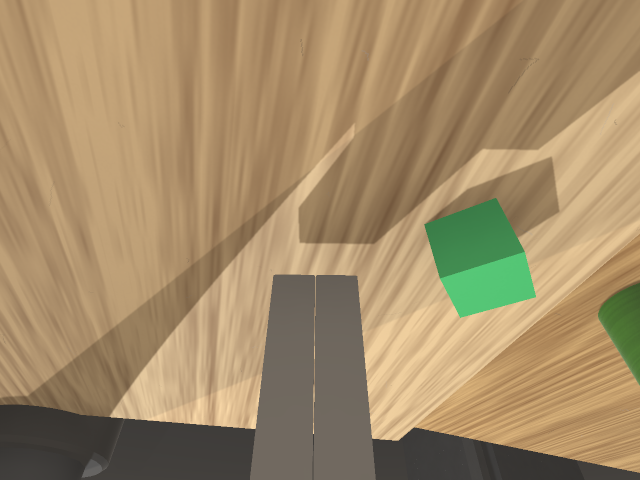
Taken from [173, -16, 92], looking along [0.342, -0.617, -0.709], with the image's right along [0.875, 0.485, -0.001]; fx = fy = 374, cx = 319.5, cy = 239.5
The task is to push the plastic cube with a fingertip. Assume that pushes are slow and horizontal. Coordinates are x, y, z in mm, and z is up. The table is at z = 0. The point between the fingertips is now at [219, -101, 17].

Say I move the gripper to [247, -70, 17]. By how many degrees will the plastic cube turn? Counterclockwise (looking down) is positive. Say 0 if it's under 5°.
-34
